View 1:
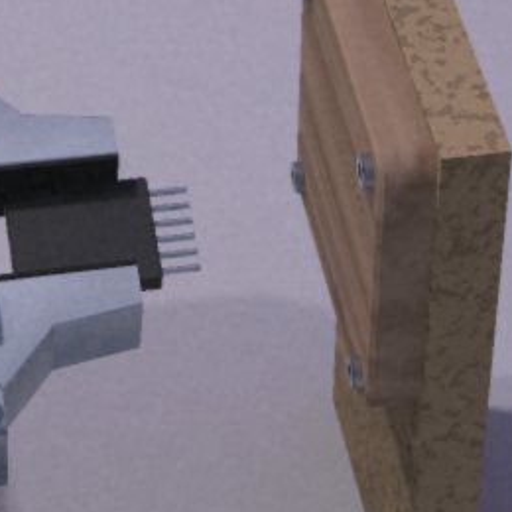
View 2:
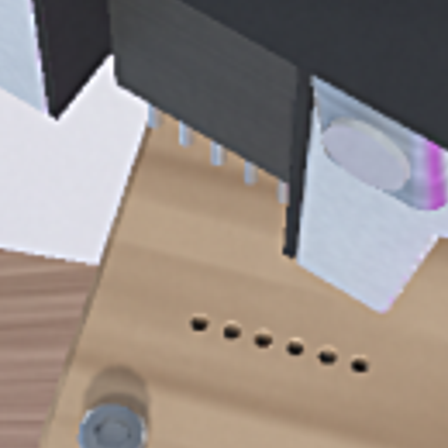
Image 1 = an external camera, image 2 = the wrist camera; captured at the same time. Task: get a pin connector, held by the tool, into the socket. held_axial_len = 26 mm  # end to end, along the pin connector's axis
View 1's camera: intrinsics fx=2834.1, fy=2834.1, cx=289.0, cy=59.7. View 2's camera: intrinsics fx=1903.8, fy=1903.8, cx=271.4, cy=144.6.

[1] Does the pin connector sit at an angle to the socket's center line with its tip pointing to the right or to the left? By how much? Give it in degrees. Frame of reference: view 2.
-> 0°
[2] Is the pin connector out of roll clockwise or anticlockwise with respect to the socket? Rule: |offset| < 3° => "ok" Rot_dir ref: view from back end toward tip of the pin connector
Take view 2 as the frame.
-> clockwise
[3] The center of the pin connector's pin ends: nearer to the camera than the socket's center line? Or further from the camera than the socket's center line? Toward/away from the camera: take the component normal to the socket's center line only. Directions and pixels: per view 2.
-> further
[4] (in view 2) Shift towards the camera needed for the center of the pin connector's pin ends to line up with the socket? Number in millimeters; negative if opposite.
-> 2.3
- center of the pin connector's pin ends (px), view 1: (193, 228)
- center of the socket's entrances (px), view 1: (353, 182)
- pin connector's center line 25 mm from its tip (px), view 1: (15, 247)
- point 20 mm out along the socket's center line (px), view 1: (214, 197)
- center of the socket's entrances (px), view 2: (279, 343)
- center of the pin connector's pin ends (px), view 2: (235, 168)
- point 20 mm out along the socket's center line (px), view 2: (289, 227)
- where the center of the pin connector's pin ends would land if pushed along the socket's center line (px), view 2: (230, 312)
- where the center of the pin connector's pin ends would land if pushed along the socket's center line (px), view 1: (358, 209)
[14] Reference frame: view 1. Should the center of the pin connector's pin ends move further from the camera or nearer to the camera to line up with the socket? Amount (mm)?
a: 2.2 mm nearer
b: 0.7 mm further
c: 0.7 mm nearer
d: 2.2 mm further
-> d
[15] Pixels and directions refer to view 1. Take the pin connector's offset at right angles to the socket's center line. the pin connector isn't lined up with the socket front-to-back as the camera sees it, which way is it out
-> forward, toward the camera
